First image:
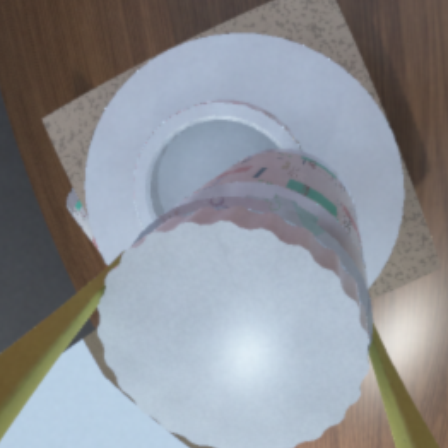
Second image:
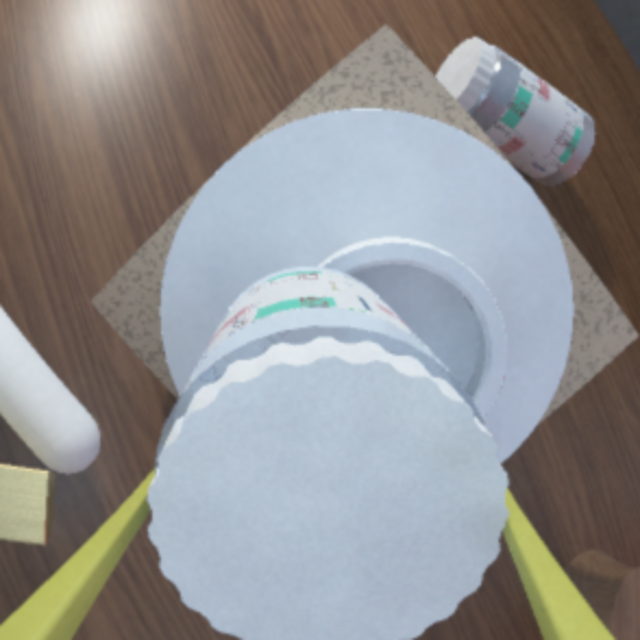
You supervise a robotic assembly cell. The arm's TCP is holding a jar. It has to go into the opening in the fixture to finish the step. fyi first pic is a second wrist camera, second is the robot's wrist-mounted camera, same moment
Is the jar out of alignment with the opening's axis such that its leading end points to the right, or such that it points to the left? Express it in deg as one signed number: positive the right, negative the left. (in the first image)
7
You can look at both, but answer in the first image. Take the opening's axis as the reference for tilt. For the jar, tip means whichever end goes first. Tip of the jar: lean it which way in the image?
Left
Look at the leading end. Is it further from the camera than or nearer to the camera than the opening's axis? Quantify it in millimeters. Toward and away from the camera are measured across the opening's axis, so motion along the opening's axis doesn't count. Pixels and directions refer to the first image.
Further, 4.0 mm
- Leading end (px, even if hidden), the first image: (282, 220)
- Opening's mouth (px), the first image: (220, 194)
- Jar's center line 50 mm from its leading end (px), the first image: (265, 261)
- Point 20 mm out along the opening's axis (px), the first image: (214, 207)
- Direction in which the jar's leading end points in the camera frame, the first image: [0.12, -0.14, 0.98]
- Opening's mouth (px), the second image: (393, 358)
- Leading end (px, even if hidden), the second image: (308, 359)
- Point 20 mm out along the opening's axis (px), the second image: (396, 375)
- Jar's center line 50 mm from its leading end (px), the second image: (315, 410)
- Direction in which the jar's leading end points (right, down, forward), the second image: [-0.13, -0.17, 0.98]
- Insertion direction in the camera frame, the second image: [0.00, -0.18, 0.98]
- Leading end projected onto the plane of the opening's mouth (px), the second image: (310, 354)
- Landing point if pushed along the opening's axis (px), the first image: (282, 216)
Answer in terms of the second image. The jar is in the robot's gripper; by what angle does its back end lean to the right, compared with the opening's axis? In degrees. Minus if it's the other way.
7
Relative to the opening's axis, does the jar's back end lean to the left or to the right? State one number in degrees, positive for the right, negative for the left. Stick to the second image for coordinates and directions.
7
